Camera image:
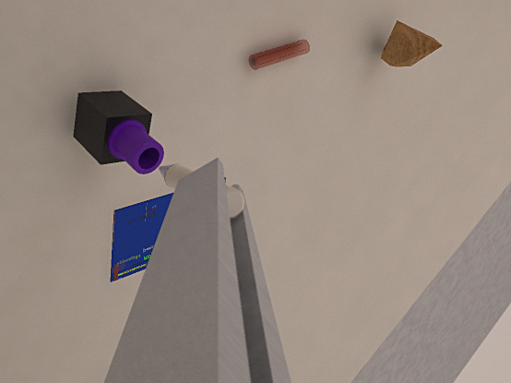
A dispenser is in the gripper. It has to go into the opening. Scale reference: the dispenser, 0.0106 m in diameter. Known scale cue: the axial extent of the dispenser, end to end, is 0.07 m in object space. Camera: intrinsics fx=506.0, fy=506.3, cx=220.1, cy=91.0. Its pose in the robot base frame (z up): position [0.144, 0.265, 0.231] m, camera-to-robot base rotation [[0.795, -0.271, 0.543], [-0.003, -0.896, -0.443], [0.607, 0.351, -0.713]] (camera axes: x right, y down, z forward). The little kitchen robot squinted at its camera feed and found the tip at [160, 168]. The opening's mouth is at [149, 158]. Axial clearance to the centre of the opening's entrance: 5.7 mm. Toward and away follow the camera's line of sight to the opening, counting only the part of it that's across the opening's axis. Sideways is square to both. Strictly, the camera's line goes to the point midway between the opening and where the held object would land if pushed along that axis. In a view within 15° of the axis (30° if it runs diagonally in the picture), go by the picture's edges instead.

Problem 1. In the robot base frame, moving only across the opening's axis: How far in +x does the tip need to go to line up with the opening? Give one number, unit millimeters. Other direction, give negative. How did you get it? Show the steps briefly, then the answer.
Move down in the image ≈ 0.2 mm, along [-0.82, -0.58, 0.00]
Move away from the camera ≈ -4.4 mm, along [0.58, -0.82, 0.00]
x: 0.2 × -0.82 + -4.4 × 0.58 = -2.7 mm
So: -2.7
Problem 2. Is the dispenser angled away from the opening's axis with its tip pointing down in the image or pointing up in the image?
down
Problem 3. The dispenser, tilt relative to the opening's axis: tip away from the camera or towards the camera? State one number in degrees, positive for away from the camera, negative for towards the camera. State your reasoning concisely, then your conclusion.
If it were straight, the dispenser would be seen about 44° from end-on
It's seen about 23° from end-on
Its rear end leans 44 - 23 = 21° towards the camera, so its tip points away from the camera
So: 21
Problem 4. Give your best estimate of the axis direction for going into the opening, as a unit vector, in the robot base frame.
[0.00, 0.00, -1.00]
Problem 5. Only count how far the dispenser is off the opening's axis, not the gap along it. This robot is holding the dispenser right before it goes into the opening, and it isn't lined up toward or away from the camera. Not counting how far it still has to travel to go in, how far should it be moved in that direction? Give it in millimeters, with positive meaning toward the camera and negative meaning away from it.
+4.4 mm
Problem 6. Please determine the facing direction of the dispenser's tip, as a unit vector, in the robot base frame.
[0.14, -0.36, -0.92]
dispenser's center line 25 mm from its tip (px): [181, 178]
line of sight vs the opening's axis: 42 degrees
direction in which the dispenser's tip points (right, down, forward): [-0.45, -0.04, 0.89]
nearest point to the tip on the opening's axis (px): [155, 164]
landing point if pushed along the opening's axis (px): [154, 162]
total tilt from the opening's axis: 23 degrees
